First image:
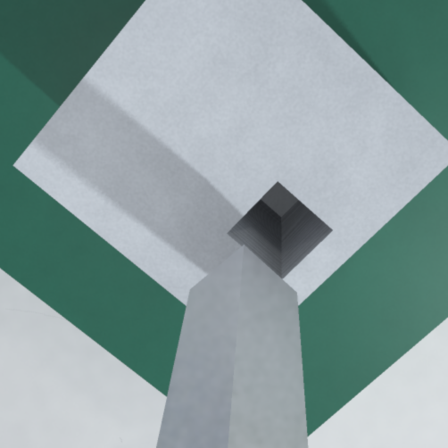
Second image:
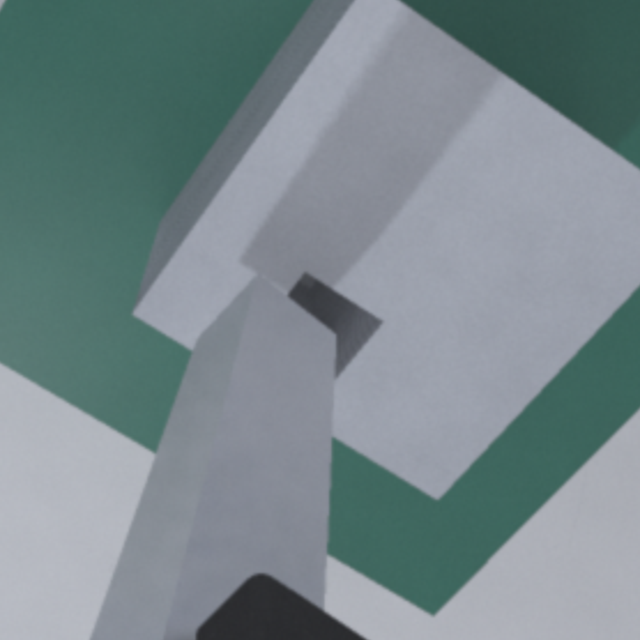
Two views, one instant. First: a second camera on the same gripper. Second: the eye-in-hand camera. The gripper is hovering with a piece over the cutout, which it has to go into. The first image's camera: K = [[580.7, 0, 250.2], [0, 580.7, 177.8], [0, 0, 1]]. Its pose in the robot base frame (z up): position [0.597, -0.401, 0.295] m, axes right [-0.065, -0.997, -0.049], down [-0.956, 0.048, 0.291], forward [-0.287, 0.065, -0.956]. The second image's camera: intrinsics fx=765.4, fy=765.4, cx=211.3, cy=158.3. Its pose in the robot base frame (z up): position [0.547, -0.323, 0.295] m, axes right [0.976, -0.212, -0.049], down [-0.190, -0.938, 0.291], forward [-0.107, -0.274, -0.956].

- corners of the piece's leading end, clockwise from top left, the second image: (257, 273), (336, 334), (273, 396), (197, 337)
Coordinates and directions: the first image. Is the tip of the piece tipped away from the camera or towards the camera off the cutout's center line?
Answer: towards
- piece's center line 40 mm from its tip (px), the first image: (233, 437)
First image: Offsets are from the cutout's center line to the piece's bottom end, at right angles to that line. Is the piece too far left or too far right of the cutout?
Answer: left
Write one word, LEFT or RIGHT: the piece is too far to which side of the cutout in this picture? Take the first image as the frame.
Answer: LEFT
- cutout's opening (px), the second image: (316, 332)
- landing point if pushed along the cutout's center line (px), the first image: (246, 265)
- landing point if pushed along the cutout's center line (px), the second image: (264, 299)
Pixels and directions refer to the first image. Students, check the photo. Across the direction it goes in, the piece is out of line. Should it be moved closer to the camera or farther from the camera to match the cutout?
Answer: Closer
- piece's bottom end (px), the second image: (265, 336)
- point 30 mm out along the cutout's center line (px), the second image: (332, 432)
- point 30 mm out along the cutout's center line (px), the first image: (279, 291)
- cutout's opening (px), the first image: (279, 231)
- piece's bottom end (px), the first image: (243, 290)
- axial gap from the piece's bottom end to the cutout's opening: 13.4 mm
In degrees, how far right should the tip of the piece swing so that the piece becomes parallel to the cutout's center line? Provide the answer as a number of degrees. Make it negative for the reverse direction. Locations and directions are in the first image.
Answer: +1
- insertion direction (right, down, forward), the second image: [0.05, -0.29, 0.96]
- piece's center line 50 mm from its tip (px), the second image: (215, 580)
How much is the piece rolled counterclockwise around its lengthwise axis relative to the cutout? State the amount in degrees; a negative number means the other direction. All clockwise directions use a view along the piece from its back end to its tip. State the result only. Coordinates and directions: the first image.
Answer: -4
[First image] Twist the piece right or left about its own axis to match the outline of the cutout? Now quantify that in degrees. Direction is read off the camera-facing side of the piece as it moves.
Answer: left, 4°
